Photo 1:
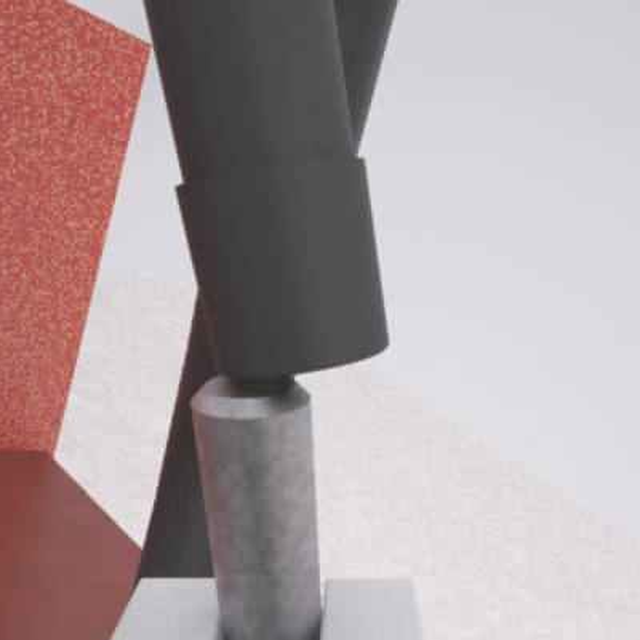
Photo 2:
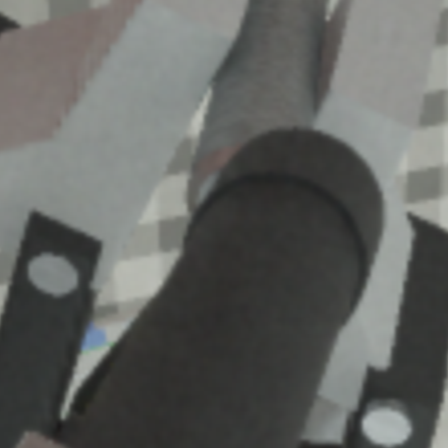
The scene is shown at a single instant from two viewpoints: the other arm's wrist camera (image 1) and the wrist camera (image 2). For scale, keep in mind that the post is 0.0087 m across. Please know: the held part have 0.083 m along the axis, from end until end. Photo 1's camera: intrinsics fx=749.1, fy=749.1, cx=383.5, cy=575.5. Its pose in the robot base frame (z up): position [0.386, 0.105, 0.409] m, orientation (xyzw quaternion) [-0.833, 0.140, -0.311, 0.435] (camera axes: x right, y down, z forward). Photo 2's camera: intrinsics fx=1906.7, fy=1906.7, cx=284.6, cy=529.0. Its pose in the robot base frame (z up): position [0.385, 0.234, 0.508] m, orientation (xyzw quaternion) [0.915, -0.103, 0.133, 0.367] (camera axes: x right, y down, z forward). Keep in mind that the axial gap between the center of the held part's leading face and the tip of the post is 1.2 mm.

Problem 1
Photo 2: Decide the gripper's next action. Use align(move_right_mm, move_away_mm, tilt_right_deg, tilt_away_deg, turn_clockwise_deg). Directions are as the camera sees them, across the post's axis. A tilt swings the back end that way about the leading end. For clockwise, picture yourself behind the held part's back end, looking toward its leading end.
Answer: align(-4.2, 0.8, 6, 8, 0)
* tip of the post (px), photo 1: [250, 384]
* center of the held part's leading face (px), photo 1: [304, 360]
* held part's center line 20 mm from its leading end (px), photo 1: [244, 33]
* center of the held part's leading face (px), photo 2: [299, 212]
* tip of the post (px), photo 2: [242, 205]
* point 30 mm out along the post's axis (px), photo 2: [201, 419]
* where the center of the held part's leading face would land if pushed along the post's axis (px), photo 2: [300, 205]
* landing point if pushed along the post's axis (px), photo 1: [305, 376]
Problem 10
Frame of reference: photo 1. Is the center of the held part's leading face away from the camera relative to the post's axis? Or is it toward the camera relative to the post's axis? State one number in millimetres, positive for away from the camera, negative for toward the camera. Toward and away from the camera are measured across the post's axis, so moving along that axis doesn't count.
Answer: +1.5
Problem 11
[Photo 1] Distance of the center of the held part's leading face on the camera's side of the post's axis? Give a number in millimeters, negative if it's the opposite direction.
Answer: -1.5
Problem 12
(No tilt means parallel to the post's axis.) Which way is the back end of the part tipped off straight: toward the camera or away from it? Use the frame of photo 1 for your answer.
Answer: The back end is tipped away from the camera.
